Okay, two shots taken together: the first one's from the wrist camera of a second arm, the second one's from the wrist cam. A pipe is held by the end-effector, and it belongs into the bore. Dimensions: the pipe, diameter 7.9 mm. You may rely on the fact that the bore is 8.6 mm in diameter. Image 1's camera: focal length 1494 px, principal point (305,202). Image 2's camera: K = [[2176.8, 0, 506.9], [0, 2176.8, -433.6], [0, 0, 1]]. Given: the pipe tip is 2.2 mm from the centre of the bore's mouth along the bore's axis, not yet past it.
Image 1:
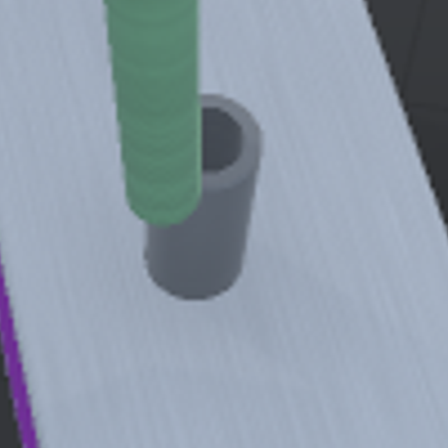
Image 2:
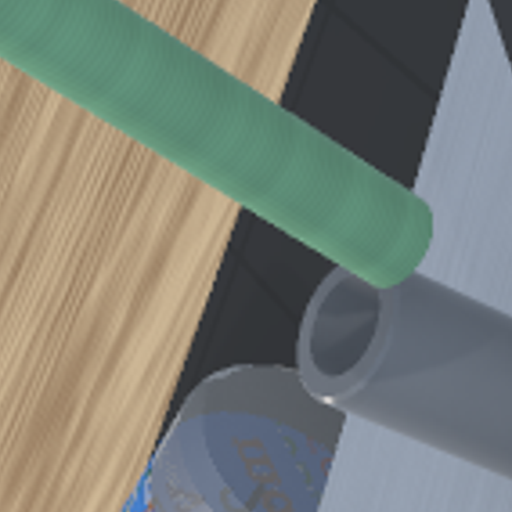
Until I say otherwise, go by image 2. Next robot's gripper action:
Tilt the pipe's rear end 5° toward the bottom of the picture and 3° further from the camera, pivoting on its tip. Move the pipe 7.8 mm toward the bottom of the picture and 5.0 mm further from the camera. Then push it straight in.
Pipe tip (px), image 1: (163,191)
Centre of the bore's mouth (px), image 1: (205,139)
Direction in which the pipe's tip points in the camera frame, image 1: [-0.06, 0.40, 0.91]
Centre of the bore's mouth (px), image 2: (344,324)
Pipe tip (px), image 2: (396,241)
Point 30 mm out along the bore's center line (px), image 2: (60,199)
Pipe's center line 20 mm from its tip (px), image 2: (230,136)
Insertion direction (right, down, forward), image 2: [0.70, 0.50, 0.51]
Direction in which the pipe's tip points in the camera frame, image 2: [0.63, 0.58, 0.53]
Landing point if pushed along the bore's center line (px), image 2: (415,250)
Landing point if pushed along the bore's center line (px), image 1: (162,201)
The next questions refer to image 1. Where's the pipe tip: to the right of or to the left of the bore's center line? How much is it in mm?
4.2 mm left
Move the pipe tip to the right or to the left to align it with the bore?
Right
